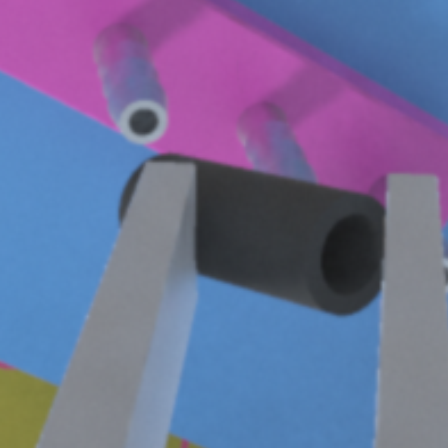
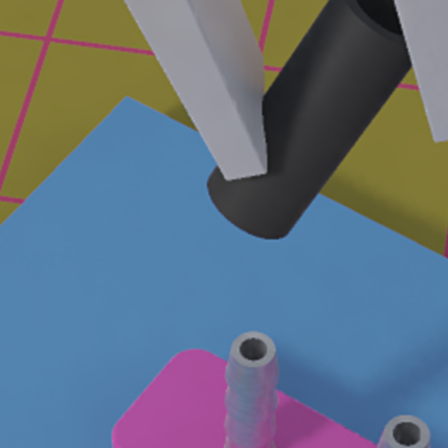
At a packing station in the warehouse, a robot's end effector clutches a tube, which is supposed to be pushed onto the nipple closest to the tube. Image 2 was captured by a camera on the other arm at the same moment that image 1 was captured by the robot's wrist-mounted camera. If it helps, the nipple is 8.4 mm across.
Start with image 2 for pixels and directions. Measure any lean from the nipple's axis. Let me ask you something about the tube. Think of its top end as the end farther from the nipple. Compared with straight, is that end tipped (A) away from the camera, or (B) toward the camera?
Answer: A

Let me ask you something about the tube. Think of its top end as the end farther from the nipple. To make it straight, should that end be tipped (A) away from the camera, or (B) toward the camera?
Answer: B

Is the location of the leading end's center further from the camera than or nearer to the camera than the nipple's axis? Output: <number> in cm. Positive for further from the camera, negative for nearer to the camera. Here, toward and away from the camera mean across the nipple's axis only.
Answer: 0.20

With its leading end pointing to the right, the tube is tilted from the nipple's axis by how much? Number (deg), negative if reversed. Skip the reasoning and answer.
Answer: -29

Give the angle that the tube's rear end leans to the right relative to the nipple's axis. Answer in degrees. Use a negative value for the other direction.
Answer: 29

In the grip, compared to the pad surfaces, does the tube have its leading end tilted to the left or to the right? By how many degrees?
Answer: Left, 45 degrees
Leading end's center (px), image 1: [162, 206]
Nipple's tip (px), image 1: [143, 122]
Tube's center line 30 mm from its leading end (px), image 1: [329, 249]
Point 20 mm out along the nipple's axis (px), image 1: [163, 184]
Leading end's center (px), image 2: [248, 205]
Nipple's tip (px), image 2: [253, 349]
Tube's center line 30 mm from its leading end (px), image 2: [370, 33]
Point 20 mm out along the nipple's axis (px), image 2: [256, 265]
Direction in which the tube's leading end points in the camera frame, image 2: [-0.48, 0.62, 0.63]
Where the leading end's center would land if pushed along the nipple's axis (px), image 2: [244, 338]
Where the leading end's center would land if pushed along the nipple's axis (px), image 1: [132, 109]

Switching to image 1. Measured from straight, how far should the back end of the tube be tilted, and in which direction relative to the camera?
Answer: 5°, away from the camera

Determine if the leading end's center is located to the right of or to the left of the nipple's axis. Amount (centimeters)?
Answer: Left, 0.09 cm

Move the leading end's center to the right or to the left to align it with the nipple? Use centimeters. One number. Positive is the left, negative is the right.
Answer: -0.09
